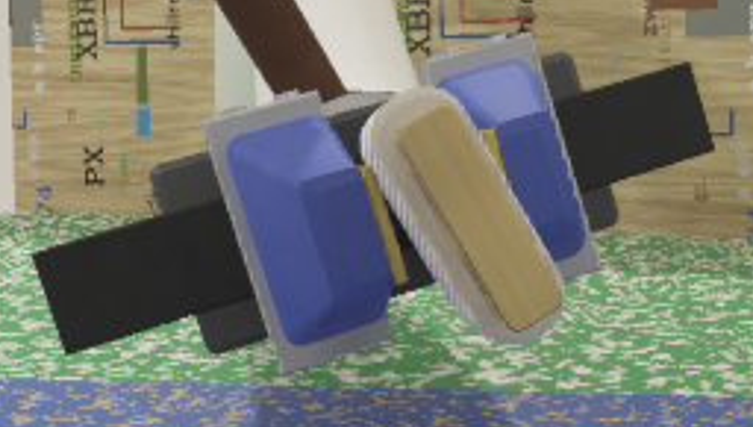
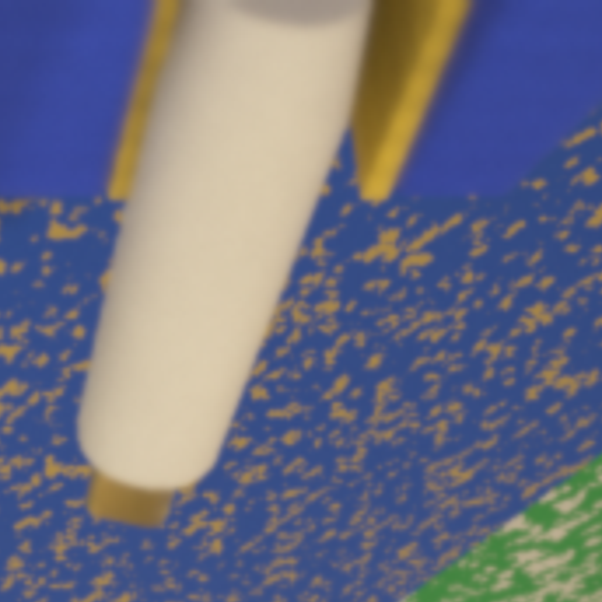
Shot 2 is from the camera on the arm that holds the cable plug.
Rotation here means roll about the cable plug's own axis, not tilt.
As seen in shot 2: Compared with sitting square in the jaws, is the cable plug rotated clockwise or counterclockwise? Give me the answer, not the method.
Clockwise
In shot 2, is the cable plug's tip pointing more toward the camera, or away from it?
Away
